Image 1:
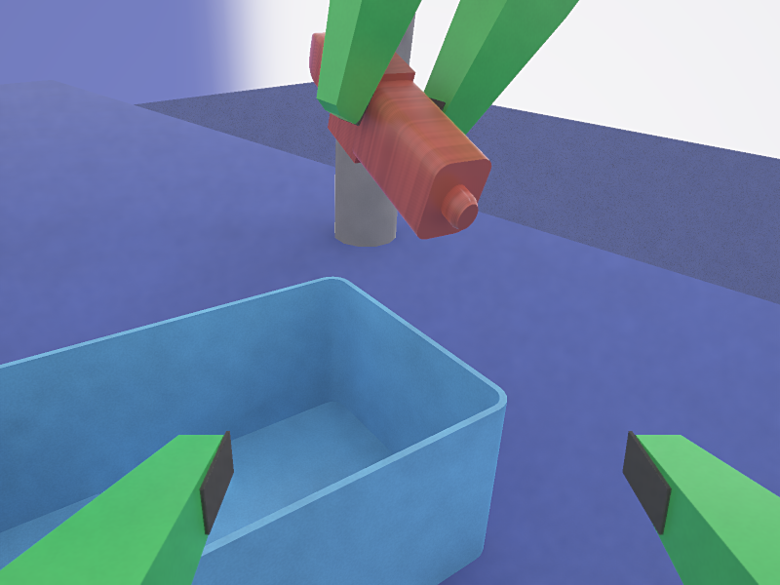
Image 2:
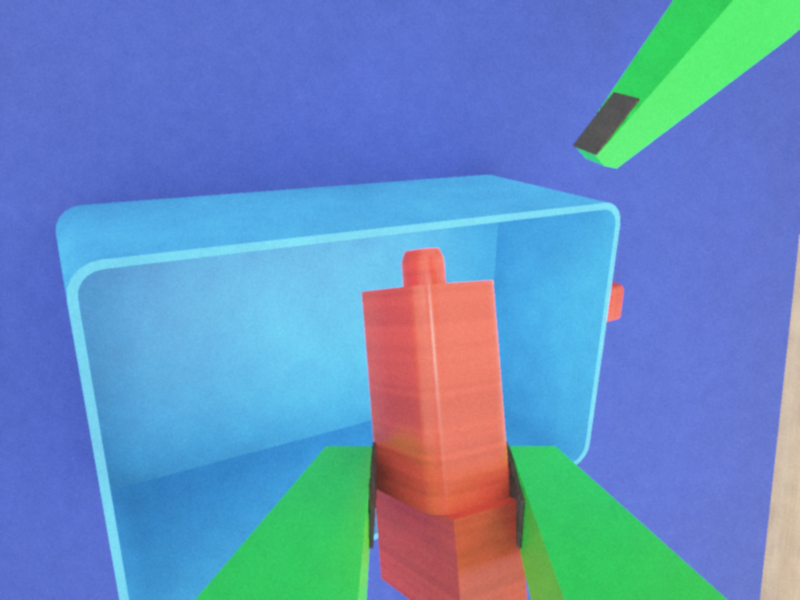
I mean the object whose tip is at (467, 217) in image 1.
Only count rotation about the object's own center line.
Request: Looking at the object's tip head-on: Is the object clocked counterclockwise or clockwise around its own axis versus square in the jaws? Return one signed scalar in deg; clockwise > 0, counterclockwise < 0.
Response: -29.3
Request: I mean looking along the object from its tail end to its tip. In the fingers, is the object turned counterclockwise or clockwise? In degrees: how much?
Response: Clockwise, 29.3°
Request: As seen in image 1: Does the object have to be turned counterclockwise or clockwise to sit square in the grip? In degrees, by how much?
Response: Clockwise, 29.3°
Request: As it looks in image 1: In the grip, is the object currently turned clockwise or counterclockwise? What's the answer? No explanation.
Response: Counterclockwise
